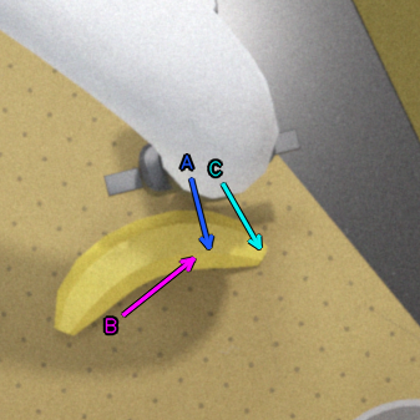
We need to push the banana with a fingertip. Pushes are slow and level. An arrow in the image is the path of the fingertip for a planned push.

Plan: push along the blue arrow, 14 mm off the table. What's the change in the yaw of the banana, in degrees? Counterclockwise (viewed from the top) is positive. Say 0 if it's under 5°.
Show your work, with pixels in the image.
The push goes from (191, 179) to (209, 247).
In the image, it goes mostly down.
The center of mass is at (151, 258).
The push's line passes right of the center of mass.
Pushing down, right of the center of mass, turns it clockwise.
Answer: -22
